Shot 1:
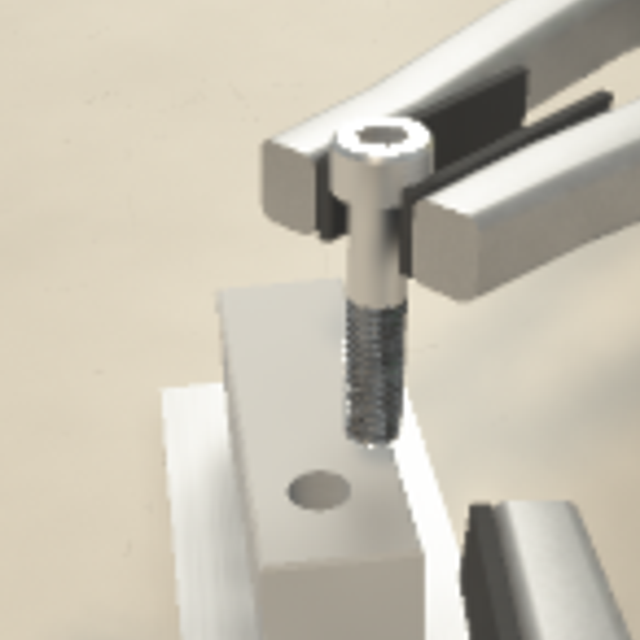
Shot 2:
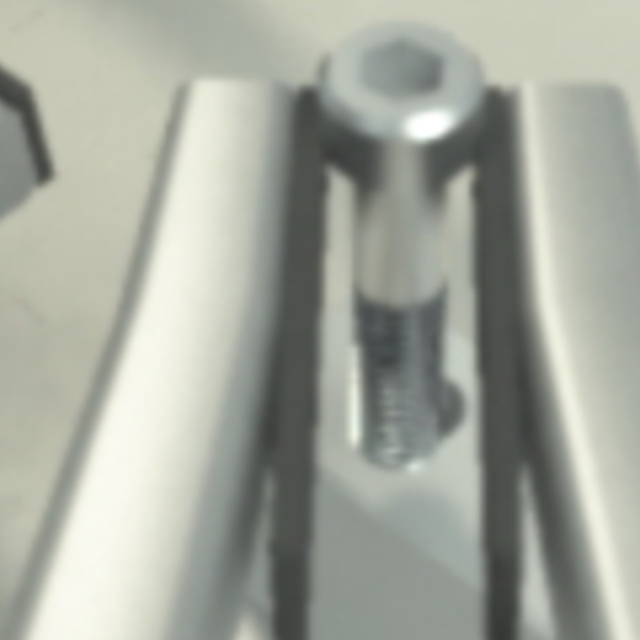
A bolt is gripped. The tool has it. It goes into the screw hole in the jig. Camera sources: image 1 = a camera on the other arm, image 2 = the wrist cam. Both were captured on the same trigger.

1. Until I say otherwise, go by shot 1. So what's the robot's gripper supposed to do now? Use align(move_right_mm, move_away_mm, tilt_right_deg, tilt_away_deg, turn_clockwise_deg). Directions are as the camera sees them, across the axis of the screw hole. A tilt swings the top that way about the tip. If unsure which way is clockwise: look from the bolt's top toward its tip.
align(-7.4, -4.8, -2, -1, 0)

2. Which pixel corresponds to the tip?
(372, 431)

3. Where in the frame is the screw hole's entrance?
(319, 490)

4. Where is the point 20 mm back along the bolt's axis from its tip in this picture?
(376, 305)

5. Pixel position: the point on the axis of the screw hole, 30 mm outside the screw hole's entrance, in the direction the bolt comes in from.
(311, 303)

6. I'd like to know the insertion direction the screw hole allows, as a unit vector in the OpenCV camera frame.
[0.08, 0.82, 0.57]

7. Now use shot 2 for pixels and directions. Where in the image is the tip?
(398, 436)

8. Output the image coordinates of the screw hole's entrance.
(420, 406)

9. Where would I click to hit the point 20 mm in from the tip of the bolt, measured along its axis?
(399, 283)

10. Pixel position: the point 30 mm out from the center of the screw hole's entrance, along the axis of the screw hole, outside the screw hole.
(429, 169)

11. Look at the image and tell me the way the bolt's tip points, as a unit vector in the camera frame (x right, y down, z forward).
[-0.01, 0.78, 0.63]

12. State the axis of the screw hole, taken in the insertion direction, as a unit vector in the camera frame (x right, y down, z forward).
[-0.02, 0.80, 0.60]

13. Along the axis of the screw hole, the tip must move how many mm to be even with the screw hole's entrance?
6.2 mm

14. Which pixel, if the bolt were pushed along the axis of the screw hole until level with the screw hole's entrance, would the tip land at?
(396, 482)

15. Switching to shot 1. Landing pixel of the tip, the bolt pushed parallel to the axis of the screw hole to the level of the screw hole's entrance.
(373, 467)

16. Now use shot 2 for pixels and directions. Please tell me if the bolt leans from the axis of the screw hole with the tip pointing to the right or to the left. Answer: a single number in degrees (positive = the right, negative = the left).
1

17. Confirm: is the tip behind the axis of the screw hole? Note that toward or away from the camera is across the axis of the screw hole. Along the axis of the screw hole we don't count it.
no

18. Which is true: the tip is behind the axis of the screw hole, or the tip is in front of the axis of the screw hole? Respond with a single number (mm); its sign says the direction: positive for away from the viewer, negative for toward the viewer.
-8.7

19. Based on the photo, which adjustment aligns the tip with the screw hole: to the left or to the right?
right

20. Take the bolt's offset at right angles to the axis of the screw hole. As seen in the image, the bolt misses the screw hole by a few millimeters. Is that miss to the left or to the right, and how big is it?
To the left, 2.0 mm
